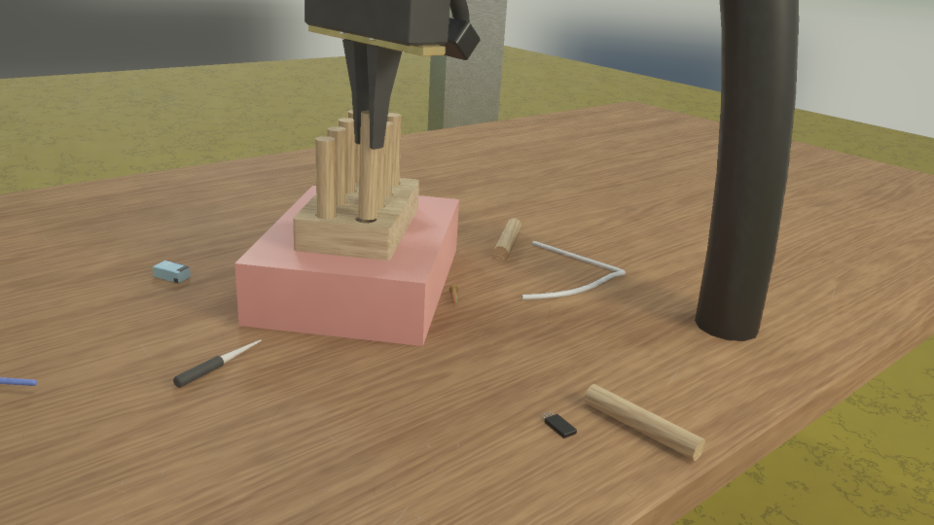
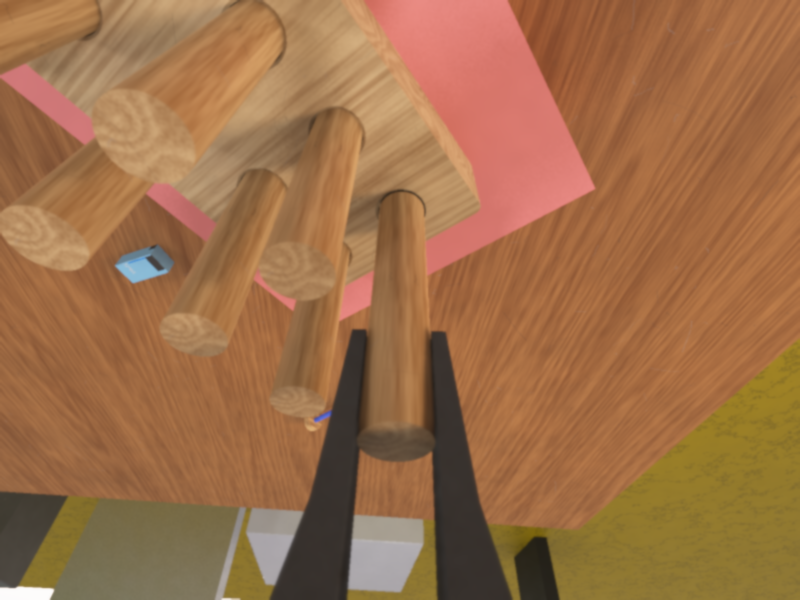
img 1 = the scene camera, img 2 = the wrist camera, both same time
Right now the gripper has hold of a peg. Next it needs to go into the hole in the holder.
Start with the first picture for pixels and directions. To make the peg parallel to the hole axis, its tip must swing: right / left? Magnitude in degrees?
1° right
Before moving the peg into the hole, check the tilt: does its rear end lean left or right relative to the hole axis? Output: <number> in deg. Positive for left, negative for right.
-1
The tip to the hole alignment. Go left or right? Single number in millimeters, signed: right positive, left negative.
-1.1
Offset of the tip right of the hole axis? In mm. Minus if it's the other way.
1.1
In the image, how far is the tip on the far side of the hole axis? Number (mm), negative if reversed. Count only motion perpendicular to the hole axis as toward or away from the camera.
0.4
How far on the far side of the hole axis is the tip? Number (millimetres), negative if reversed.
0.4
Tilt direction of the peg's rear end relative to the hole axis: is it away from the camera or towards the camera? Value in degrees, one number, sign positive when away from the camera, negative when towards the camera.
1
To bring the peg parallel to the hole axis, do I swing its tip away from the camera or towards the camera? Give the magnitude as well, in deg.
1° away
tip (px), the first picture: [367, 216]
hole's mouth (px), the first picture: [366, 219]
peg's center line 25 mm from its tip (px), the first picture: [368, 187]
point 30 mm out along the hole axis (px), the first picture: [366, 184]
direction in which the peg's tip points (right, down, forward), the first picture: [-0.08, 0.92, 0.38]
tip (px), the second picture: [401, 211]
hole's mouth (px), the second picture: [400, 211]
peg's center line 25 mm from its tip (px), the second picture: [400, 255]
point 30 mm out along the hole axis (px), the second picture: [399, 267]
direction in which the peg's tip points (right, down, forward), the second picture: [0.03, -0.66, 0.75]
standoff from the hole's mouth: 1.9 mm
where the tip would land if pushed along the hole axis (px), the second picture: [401, 208]
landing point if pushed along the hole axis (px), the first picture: [367, 219]
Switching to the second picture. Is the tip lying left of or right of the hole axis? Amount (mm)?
0.4 mm right
